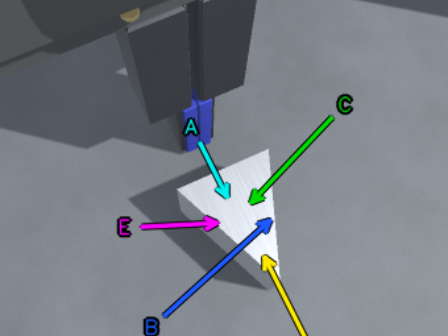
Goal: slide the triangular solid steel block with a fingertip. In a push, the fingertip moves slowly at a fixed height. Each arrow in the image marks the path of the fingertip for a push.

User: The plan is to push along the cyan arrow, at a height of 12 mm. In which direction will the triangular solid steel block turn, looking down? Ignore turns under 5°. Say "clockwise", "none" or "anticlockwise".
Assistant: none
